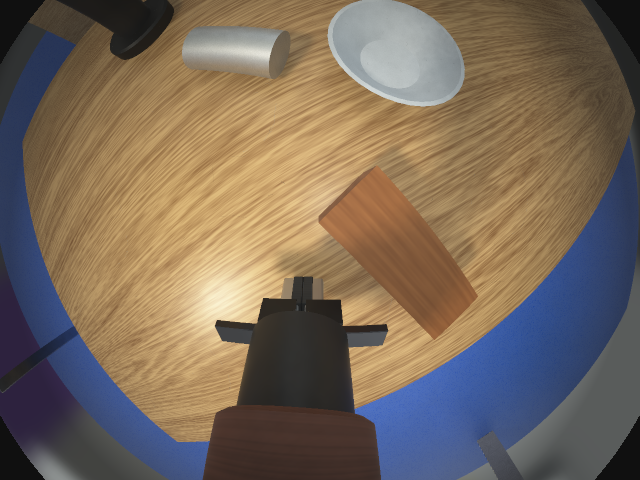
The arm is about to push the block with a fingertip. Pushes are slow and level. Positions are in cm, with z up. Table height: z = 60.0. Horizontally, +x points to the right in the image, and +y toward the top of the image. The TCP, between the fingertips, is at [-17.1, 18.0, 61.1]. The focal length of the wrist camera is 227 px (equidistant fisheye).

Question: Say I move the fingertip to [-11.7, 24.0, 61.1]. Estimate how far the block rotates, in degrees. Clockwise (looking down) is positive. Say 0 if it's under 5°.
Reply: 41

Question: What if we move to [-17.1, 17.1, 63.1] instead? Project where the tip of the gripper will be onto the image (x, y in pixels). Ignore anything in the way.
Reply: [302, 305]

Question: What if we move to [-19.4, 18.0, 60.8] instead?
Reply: [275, 281]

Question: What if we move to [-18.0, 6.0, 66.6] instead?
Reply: [295, 433]

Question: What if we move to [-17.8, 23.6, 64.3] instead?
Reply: [286, 212]
